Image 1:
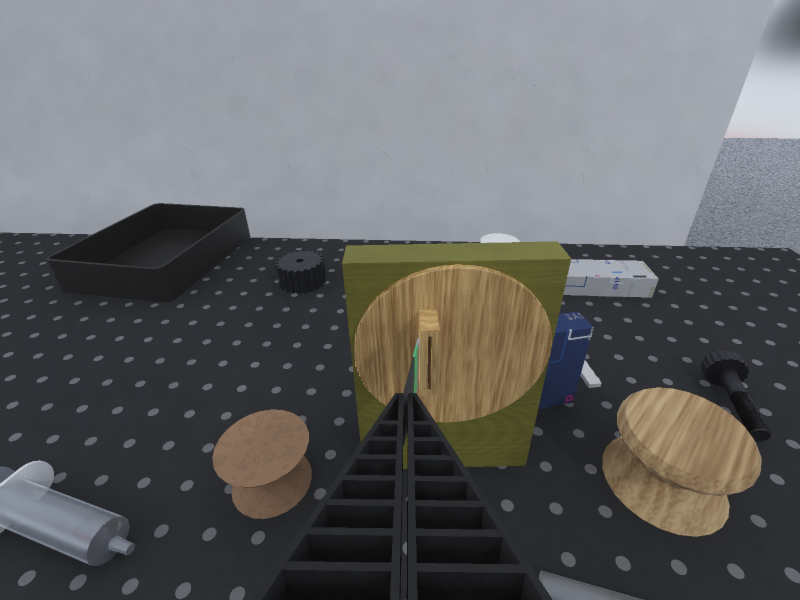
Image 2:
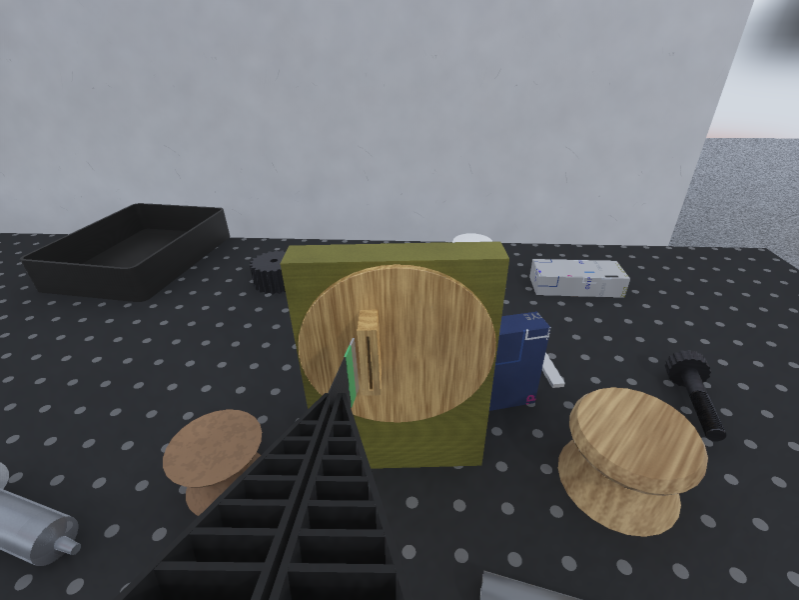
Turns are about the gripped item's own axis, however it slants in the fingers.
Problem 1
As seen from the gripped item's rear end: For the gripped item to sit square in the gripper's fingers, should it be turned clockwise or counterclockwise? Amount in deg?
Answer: 0°
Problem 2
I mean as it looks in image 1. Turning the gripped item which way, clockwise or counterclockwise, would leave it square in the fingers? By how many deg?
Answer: 0°
